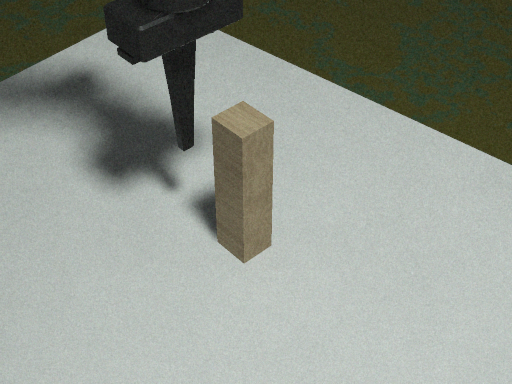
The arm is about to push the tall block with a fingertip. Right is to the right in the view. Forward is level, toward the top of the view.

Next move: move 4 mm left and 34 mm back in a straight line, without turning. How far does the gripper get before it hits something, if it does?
All the way
